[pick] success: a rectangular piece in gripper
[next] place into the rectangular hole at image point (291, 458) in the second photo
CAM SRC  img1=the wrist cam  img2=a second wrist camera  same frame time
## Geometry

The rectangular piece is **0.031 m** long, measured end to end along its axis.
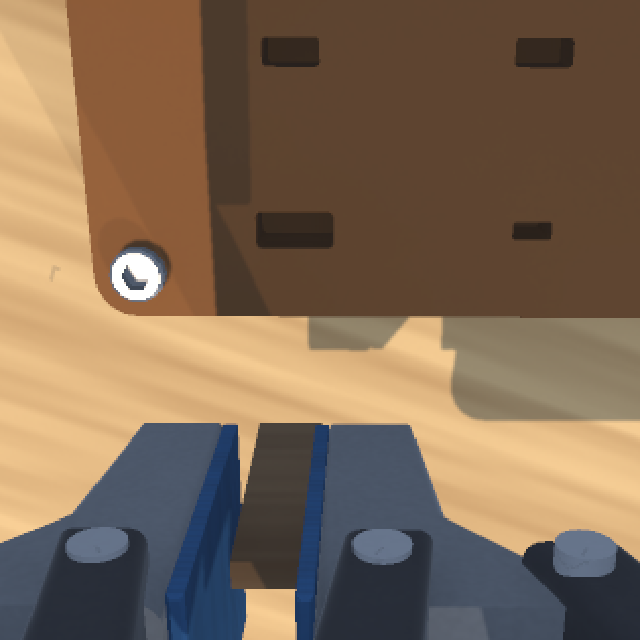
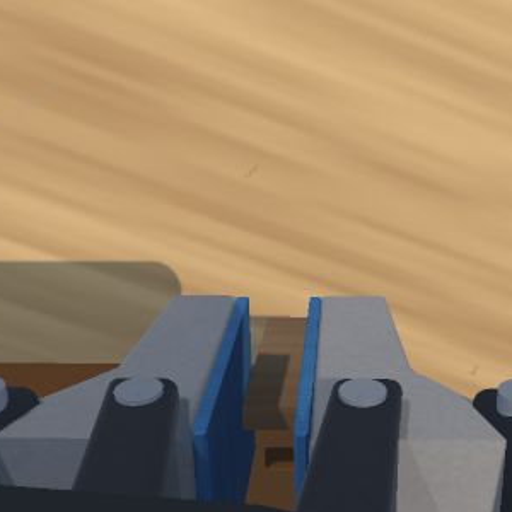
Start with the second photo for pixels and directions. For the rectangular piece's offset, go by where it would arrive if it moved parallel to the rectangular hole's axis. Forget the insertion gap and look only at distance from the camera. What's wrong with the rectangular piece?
Too close to the camera.

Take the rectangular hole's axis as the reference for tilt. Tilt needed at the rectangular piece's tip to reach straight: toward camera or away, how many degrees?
Toward, 2°

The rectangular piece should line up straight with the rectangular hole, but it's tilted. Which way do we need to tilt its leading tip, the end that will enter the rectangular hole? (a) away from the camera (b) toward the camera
b

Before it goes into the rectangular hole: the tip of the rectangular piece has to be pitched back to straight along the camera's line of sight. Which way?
Toward the lens
